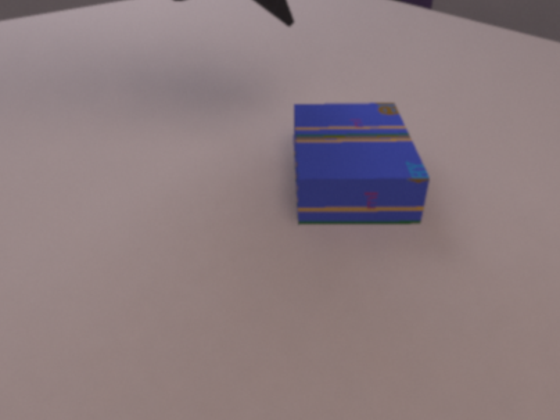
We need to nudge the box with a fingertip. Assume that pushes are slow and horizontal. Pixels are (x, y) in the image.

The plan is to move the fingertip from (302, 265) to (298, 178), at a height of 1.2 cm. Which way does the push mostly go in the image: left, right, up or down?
up

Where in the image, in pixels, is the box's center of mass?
(350, 157)

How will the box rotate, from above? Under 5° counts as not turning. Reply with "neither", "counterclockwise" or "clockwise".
clockwise
